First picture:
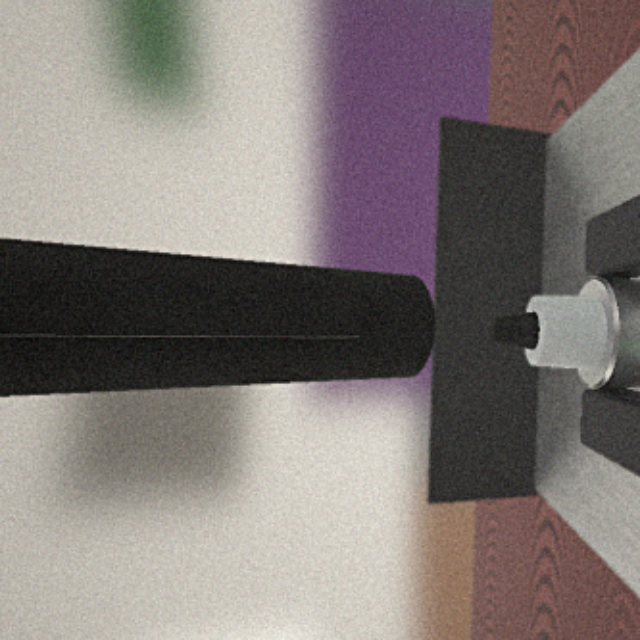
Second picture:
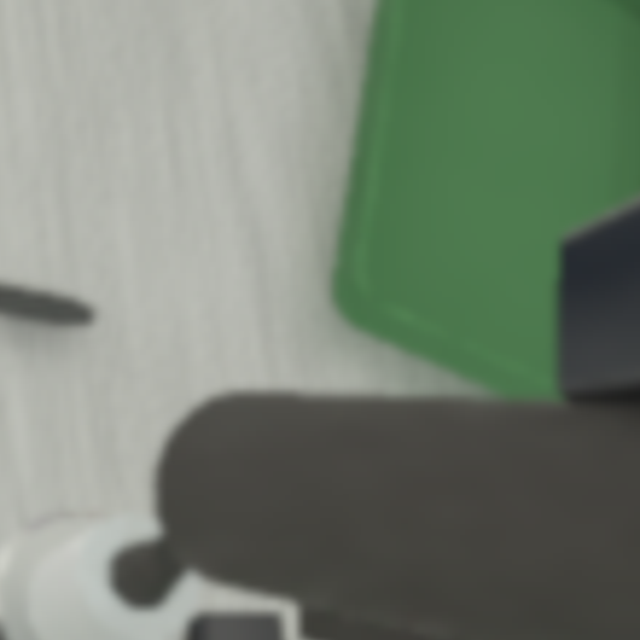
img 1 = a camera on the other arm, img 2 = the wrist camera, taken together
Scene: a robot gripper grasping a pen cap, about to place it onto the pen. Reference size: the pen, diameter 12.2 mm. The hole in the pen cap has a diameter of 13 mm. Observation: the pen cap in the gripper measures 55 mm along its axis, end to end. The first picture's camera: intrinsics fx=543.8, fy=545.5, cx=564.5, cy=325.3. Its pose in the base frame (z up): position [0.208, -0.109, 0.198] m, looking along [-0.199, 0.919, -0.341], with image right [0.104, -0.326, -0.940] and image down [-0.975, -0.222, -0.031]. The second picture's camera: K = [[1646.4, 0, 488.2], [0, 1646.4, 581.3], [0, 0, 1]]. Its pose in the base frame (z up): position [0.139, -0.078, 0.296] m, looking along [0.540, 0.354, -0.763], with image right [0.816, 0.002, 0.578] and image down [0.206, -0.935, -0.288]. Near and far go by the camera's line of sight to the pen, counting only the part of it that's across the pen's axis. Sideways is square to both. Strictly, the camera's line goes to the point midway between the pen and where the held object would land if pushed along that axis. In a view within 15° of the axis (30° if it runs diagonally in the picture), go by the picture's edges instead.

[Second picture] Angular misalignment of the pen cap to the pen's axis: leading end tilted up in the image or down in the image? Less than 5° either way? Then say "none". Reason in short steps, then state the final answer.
Leading end at [243, 489]
30 mm back along its center line: [475, 521]
If it were straight, that would be at [467, 335]
The difference has a component of 156.7 px down in the image
At about 16.18 px/mm, that's 156.7 / 16.18 = 9.7 mm
Its rear end leans asin(9.7 / 30) = 19° that way, so its leading end points up in the image
Answer: Up
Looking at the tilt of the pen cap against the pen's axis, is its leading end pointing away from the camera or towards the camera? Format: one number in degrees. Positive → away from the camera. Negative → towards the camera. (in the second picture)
12
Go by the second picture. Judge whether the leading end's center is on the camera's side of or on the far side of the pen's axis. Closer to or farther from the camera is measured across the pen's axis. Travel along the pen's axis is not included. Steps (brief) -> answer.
The second picture: leading end at [243, 489], pen at [174, 554]
The first picture: leading end at [410, 326], pen at [492, 329]
Let g be the gap along the axis, d the offset away from the second picture's camera, and s the offset downward in the second picture
s ≈ -1.2 mm
In the second picture it looks 7.0 mm out along the axis: 0.52 g + 0.86 d + 0.01 s = 7.0
In the first picture it looks 12.2 mm out along the axis: 0.97 g + 0.12 d - 0.19 s = 12.2
Solving: g = 12.2 mm, d = 0.7 mm
Answer: Far side
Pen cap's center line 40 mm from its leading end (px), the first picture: [36, 318]
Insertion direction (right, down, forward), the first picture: [0.94, 0.03, 0.35]
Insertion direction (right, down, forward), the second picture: [-0.58, 0.28, 0.77]
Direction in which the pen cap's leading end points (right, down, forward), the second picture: [-0.60, -0.11, 0.80]
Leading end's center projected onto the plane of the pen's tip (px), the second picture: [174, 537]
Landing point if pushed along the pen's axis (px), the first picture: [490, 328]
